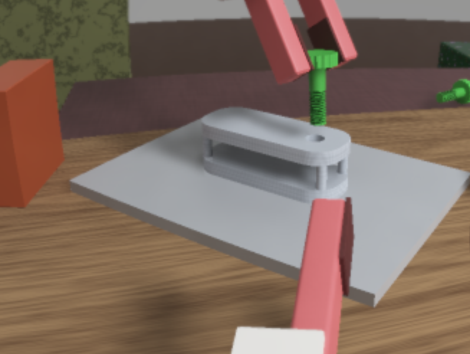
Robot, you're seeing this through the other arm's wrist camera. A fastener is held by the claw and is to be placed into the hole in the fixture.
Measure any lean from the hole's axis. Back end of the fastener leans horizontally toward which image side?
Left
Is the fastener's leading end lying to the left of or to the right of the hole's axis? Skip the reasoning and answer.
right
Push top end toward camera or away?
toward
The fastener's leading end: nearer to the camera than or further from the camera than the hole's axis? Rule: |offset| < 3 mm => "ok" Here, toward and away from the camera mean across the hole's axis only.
ok
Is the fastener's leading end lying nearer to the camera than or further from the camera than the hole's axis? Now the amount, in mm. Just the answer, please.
nearer, 1.0 mm
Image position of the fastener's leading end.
(318, 123)
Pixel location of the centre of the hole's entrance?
(315, 138)
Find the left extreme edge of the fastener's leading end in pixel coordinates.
(309, 124)
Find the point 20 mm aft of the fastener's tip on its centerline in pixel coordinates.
(317, 82)
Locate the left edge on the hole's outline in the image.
(305, 137)
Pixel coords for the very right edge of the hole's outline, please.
(324, 138)
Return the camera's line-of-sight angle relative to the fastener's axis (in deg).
75 degrees
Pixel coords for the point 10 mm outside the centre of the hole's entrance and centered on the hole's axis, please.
(315, 118)
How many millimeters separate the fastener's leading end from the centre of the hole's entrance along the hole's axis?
7.7 mm
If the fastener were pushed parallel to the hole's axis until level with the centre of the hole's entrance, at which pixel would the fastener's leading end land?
(317, 139)
